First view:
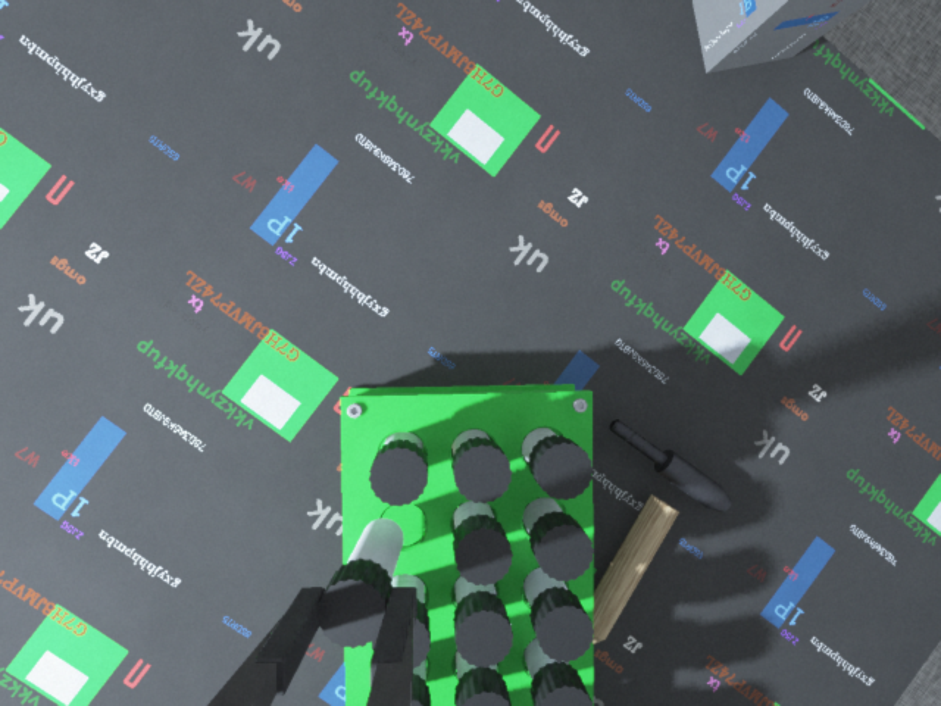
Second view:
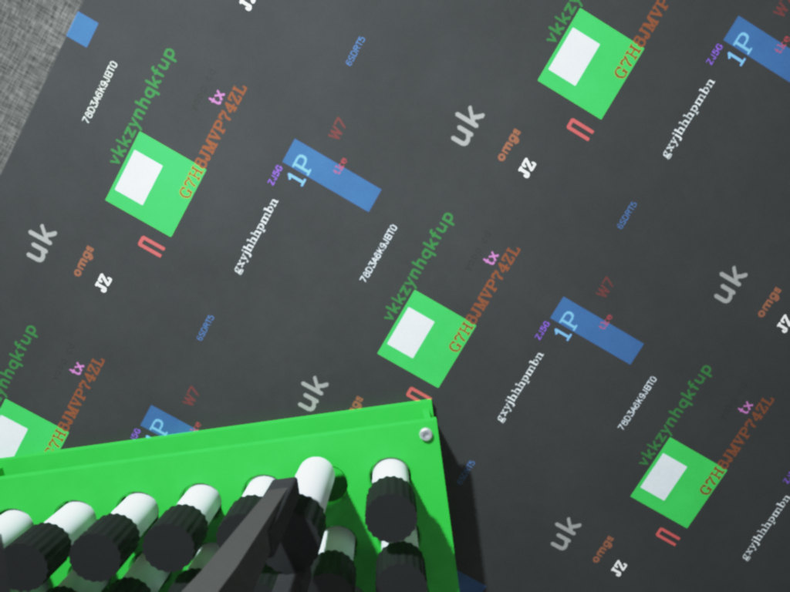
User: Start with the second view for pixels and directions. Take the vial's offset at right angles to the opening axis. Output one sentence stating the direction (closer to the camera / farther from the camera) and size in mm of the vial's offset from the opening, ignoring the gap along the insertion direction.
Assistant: The vial is 6 mm closer to the camera.
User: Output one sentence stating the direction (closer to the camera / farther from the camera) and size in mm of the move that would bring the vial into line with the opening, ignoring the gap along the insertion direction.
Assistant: Move it 6 mm farther from the camera.
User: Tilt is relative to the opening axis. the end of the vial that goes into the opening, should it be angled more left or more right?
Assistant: left
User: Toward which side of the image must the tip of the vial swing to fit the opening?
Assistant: Left
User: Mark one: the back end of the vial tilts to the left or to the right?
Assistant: left
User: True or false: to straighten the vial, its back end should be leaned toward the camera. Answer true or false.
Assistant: false
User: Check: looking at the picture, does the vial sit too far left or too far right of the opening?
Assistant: Too far left
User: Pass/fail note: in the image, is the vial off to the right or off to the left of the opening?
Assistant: Off to the left
